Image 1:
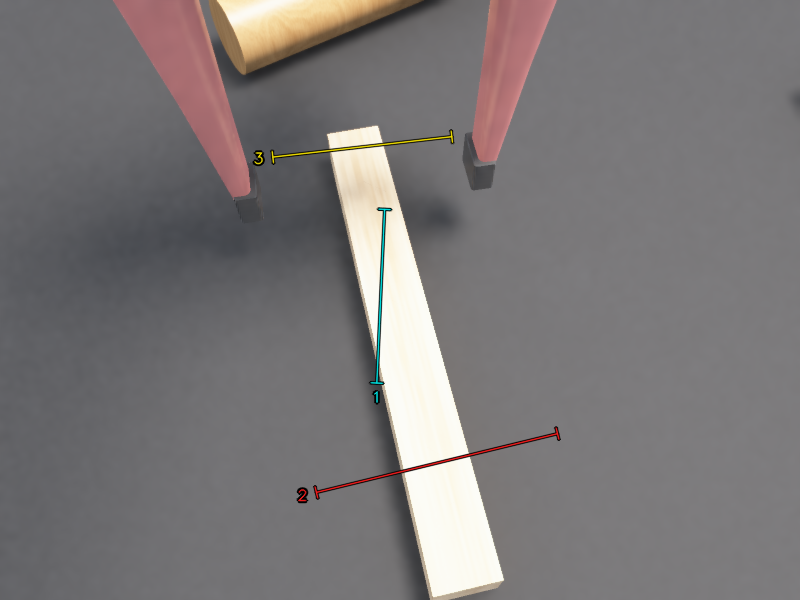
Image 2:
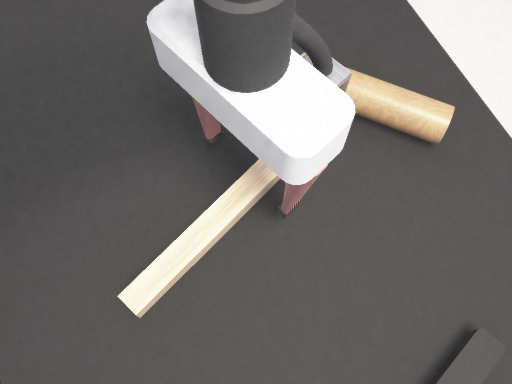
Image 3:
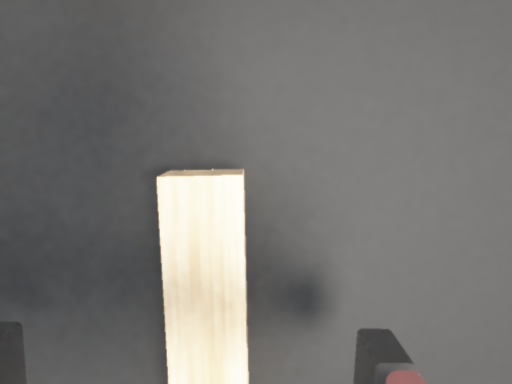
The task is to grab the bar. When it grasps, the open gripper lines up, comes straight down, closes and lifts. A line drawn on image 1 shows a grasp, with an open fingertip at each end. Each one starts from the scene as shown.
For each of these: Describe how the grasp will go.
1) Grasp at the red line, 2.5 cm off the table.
The fingers miss it, and close on air.
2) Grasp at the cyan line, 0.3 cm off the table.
A finger hits the bar on the way in.
